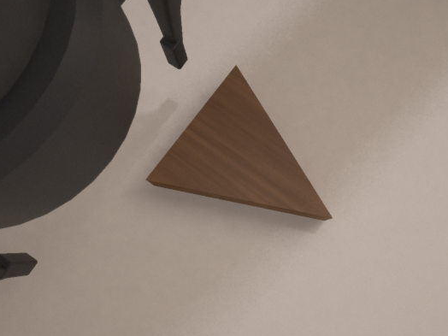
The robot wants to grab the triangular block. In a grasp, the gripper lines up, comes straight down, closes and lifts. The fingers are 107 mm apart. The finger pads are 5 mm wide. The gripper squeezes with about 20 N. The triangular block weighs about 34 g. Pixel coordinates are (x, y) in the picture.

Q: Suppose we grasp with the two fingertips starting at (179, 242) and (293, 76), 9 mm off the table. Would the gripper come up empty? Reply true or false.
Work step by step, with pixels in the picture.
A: Way in: clear.
The fingers overlap it by 9 mm from their tips.
Width at the pads: 51 mm
Once gripped, the pads press on it about 25° from head-on.
Weight: about 34 g
Center of mass: (237, 156), 1 mm horizontally from the middle of where it's gripped
The pads can hold that.
Answer: false
